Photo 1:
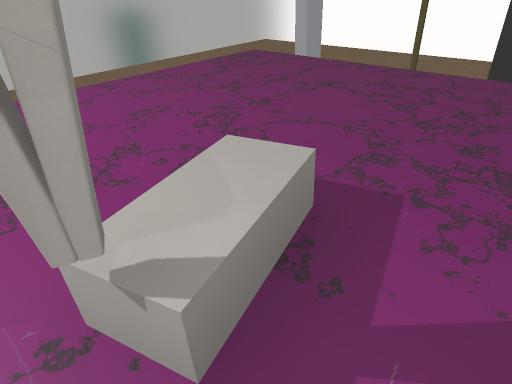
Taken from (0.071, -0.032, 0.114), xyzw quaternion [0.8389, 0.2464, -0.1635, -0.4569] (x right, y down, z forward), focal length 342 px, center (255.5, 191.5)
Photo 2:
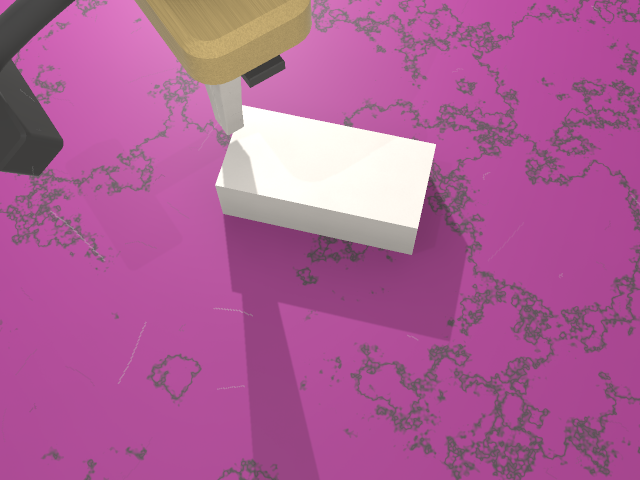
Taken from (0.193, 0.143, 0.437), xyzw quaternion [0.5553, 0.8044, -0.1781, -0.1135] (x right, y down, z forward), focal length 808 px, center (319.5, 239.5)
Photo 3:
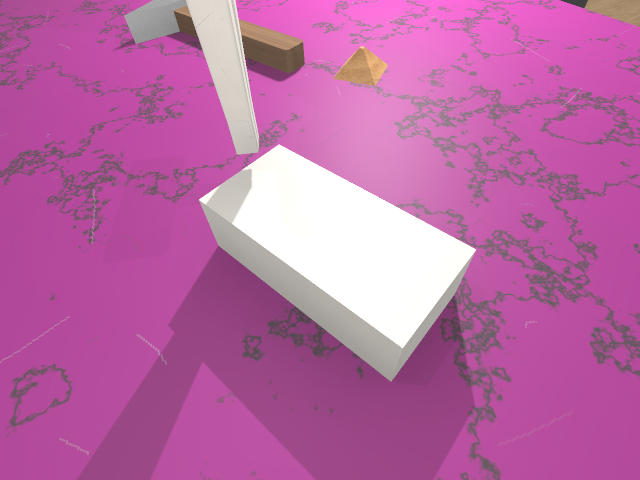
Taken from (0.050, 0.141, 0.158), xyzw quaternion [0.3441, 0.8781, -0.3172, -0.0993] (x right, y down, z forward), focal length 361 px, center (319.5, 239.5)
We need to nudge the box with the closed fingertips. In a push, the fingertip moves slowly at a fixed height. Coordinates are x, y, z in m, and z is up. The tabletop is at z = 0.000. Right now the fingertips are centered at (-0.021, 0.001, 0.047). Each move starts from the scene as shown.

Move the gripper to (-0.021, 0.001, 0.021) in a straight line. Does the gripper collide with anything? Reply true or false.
true

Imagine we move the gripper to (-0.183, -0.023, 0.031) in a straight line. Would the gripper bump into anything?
No.
